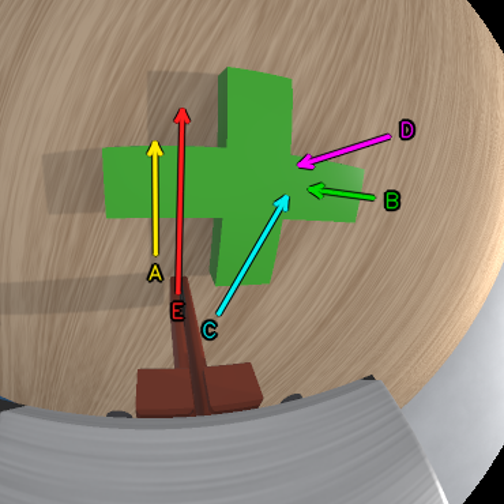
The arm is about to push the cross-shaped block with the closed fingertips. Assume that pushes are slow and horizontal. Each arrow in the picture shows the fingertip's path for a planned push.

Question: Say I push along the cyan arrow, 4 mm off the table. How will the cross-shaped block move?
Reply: It slides, and turns counterclockwise by about 30° (seen from above).
